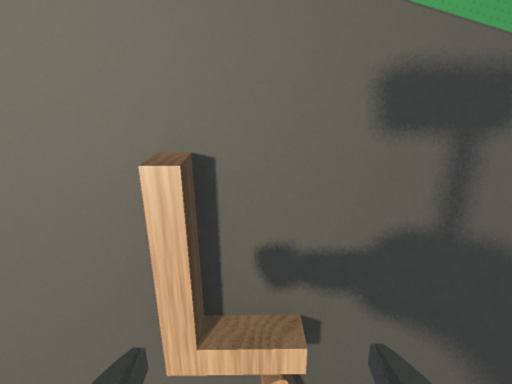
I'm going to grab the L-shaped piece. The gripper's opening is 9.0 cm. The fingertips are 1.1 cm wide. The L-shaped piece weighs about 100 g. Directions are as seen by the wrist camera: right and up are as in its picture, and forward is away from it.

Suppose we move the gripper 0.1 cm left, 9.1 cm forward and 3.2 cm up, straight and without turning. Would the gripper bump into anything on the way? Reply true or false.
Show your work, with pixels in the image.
Path of the gripper's tip: [258, 355] to [256, 241]
Height above the table: 10.3 cm to 0.6 cm
After 7.0 cm, a finger hits the L-shaped piece at [181, 256].
Answer: true
